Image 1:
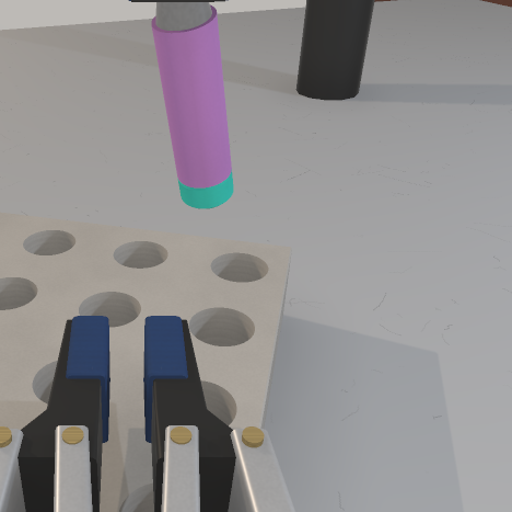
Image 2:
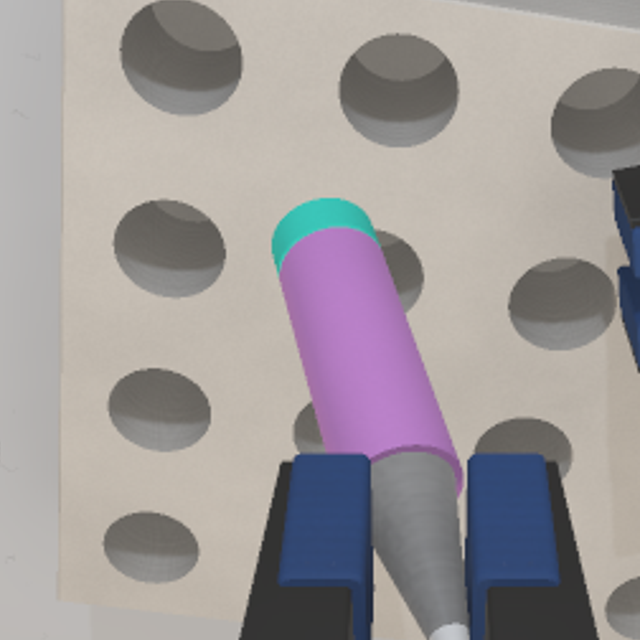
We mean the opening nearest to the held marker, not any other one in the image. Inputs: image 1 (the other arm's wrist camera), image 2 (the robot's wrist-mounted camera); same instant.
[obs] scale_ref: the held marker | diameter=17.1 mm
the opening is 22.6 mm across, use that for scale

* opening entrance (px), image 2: (398, 92)
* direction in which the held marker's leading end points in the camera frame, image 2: [-0.24, -0.67, 0.70]
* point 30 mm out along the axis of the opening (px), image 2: (396, 161)
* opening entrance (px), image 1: (221, 326)
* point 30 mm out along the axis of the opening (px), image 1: (227, 250)
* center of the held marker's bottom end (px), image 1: (207, 194)
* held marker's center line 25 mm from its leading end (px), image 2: (352, 334)
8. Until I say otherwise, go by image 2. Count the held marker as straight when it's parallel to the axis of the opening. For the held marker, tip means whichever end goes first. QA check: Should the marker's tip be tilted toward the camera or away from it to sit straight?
The tip should be tilted 7° away from the camera.
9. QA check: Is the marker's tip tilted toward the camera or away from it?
The tip is tilted 7° toward the camera.
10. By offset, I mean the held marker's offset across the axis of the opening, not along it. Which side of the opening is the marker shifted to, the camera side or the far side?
The far side, 8.4 mm.
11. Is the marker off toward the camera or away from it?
away
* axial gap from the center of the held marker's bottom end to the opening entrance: 43.6 mm
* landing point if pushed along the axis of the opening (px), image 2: (335, 128)
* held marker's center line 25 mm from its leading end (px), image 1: (198, 127)
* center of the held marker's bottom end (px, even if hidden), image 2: (321, 237)
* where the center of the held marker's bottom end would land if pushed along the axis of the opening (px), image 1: (201, 305)
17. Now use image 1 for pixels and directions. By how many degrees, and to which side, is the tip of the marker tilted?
8° to the right
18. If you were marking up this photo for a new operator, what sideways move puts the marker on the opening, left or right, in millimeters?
Right, 7.4 mm
